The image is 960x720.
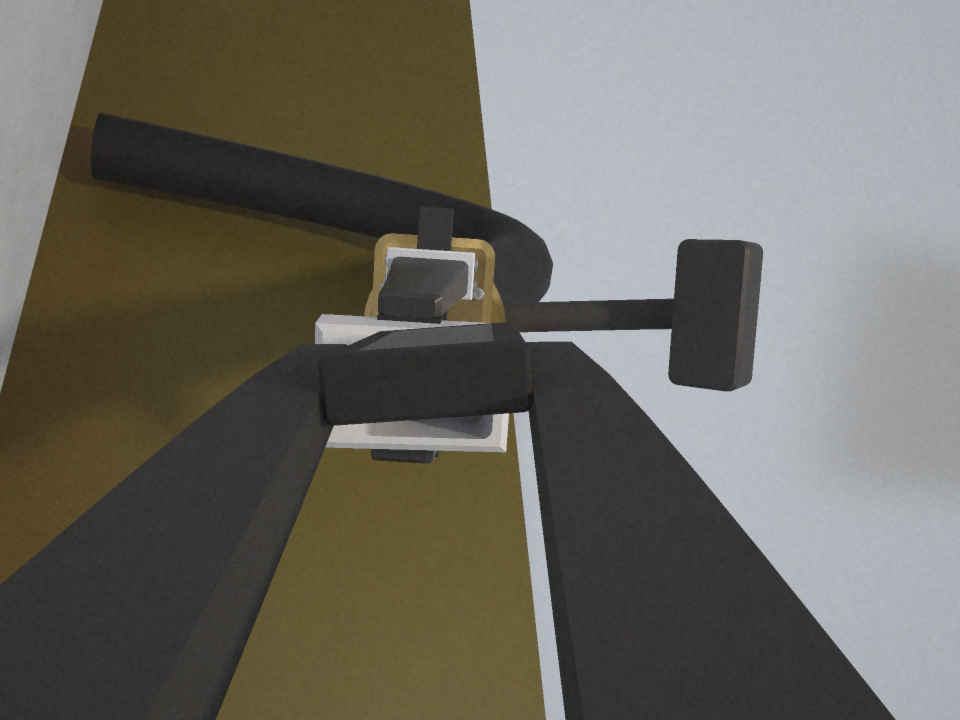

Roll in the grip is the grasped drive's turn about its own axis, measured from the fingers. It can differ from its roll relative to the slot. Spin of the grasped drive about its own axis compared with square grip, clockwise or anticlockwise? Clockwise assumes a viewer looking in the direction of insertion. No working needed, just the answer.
Anticlockwise

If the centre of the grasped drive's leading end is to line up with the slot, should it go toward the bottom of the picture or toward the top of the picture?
Down

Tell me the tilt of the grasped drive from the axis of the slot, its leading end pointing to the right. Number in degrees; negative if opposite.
8

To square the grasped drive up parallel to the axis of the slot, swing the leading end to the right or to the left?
Left

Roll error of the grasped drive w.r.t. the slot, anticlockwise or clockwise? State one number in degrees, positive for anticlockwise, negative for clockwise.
8

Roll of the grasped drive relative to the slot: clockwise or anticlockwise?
Anticlockwise

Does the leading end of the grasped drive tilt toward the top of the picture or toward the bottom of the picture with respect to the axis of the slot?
Down

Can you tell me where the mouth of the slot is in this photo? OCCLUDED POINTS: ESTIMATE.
(428, 413)

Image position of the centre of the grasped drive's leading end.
(446, 349)

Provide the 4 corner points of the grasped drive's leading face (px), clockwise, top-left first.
(378, 334), (511, 325), (514, 364), (382, 374)

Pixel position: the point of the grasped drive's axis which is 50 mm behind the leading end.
(428, 380)

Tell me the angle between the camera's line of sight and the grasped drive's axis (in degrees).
6 degrees

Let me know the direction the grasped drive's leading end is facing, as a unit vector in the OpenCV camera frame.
[0.01, -0.10, 1.00]

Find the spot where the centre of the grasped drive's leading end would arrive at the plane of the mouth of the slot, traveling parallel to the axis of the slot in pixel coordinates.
(438, 336)
